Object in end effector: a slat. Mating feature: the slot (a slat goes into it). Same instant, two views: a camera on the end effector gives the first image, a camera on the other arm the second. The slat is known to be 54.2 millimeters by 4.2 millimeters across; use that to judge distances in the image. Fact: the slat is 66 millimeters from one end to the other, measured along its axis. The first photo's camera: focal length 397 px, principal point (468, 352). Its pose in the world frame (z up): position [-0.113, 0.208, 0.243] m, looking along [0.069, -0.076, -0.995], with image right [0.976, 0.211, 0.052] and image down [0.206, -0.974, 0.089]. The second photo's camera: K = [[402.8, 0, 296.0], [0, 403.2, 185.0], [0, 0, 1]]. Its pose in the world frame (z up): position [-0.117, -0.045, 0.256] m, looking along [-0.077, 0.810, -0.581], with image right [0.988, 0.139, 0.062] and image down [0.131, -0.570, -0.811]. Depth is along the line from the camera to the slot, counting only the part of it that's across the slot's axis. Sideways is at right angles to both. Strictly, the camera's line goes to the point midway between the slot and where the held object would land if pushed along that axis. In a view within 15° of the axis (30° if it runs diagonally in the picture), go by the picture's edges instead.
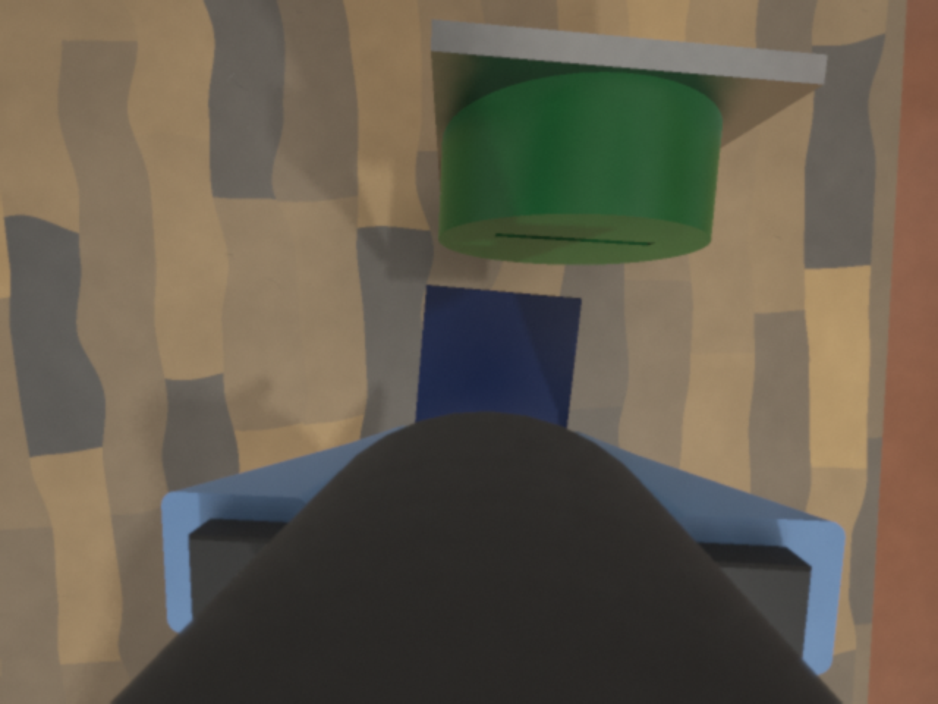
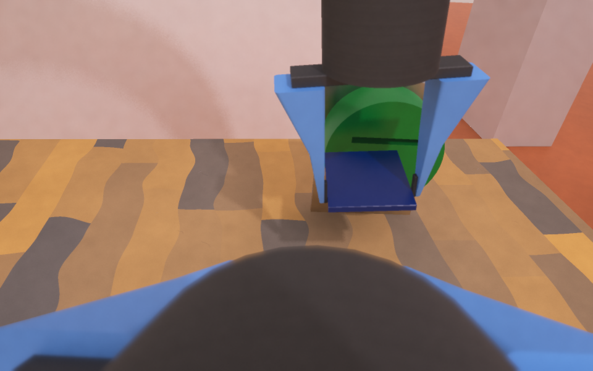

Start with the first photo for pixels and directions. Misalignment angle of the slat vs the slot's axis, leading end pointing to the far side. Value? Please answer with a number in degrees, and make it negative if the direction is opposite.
1

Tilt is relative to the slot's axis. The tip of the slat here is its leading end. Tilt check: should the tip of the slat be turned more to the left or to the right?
left

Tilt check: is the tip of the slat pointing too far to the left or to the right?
right

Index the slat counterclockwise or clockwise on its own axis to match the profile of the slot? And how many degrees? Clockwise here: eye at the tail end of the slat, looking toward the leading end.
6° clockwise

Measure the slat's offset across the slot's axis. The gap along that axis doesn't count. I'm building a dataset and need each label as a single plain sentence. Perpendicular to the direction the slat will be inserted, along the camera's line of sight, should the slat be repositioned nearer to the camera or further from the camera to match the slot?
It should be repositioned further from the camera.

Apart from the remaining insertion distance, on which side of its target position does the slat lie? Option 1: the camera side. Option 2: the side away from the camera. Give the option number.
1

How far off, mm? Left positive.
23.4 mm

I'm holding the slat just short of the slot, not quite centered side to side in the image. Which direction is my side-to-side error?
Leftward.
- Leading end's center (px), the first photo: (503, 291)
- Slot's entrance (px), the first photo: (574, 239)
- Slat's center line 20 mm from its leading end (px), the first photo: (497, 348)
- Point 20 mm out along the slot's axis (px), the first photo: (570, 297)
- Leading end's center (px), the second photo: (360, 153)
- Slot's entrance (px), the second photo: (386, 141)
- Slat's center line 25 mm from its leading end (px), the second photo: (364, 171)
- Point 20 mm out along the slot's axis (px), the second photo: (391, 154)
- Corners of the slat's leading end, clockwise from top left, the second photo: (324, 152), (397, 149), (396, 154), (324, 157)
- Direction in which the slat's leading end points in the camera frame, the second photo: [0.02, -0.58, 0.81]
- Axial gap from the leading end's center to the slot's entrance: 19.2 mm
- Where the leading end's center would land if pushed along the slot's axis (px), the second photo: (356, 140)
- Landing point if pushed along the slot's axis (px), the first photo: (506, 236)
